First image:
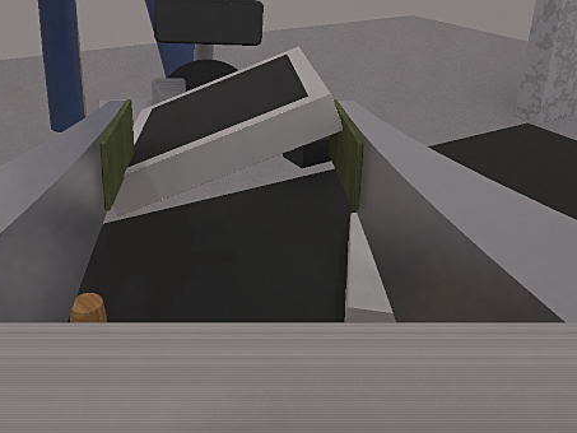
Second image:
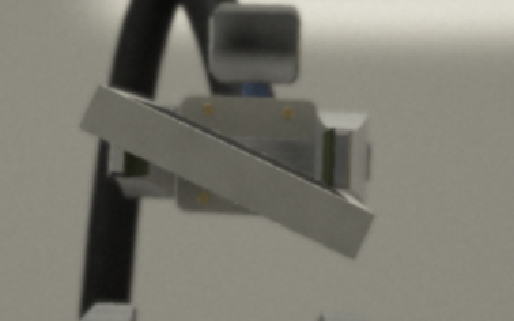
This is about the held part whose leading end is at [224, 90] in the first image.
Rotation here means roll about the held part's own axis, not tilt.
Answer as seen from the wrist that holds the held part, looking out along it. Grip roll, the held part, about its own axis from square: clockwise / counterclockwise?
counterclockwise
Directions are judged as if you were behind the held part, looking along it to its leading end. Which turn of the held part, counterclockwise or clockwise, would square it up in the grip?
clockwise
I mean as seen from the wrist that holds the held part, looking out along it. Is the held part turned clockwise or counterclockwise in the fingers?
counterclockwise
